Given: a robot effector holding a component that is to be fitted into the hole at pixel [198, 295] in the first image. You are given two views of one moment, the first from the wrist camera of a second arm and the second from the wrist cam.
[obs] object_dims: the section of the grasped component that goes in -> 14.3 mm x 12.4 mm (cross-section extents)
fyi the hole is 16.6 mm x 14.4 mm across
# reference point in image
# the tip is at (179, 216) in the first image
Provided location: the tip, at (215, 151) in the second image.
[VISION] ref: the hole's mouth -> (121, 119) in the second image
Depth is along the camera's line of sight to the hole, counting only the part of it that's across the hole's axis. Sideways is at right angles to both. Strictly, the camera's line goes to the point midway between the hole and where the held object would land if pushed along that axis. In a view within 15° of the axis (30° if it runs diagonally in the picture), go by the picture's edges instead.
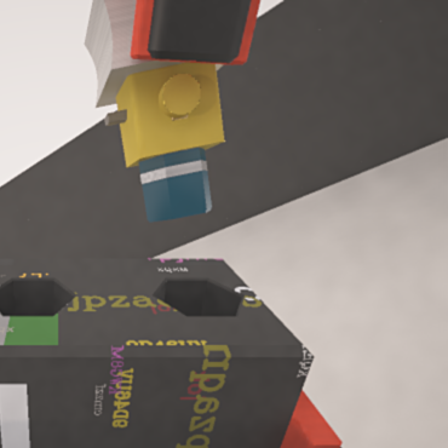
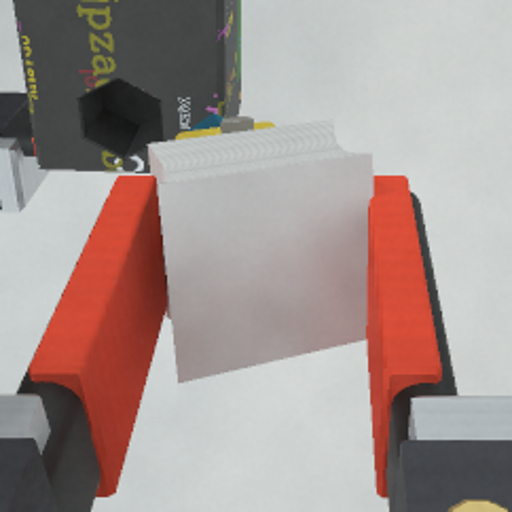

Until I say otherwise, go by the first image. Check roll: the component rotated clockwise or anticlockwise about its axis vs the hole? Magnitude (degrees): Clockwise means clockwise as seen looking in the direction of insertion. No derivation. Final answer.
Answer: Anticlockwise, 3°
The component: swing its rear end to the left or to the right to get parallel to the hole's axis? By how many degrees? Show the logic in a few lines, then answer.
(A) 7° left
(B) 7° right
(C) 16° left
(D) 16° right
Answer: Tip at (179, 216)
30 mm back along its center line: (159, 69)
If it were straight, that would be at (203, 56)
The difference has a component of 44.5 px to the left
At about 5.33 px/mm, that's 44.5 / 5.33 = 8.3 mm
Its rear end leans asin(8.3 / 30) = 16° that way, so its tip points to the right
Answer: D
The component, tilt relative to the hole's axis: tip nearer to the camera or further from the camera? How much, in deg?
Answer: Nearer, 12°
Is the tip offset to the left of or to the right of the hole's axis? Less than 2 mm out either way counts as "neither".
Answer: Left
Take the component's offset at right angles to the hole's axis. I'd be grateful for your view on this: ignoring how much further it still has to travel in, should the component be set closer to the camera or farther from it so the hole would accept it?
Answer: closer
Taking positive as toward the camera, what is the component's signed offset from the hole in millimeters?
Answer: -17.6 mm
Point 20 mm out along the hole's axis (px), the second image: (90, 179)
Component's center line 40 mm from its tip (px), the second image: (271, 259)
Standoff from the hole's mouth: 9.7 mm
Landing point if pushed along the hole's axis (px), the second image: (222, 124)
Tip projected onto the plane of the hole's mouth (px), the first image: (174, 257)
